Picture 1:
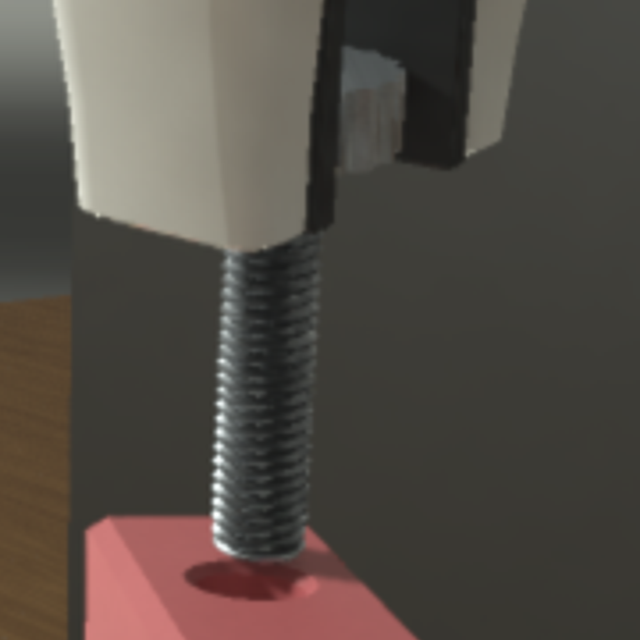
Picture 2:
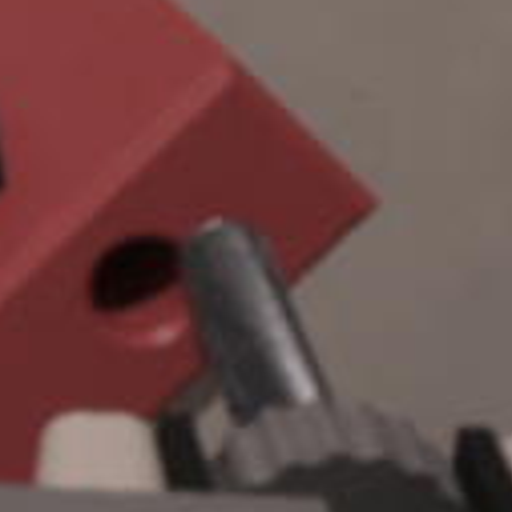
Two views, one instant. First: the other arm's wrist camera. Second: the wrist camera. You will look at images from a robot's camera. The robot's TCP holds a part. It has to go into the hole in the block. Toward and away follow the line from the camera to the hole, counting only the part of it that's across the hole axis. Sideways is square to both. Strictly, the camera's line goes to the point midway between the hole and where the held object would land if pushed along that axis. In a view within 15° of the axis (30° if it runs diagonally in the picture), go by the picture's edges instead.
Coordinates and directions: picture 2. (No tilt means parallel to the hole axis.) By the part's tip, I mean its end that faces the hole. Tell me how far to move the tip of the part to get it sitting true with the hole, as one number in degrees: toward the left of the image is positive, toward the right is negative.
11°

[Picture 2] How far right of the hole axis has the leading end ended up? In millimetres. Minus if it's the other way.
+5.4

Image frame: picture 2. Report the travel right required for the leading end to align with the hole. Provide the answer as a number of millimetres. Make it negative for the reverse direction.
-5.4
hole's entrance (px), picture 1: (250, 579)
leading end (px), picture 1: (258, 543)
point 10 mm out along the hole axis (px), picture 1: (254, 421)
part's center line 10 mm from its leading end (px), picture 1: (265, 400)
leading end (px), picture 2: (223, 258)
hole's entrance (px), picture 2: (144, 290)
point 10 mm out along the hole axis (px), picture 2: (195, 360)
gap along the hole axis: 0.7 mm
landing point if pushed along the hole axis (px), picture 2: (219, 253)
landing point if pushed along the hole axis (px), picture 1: (258, 554)
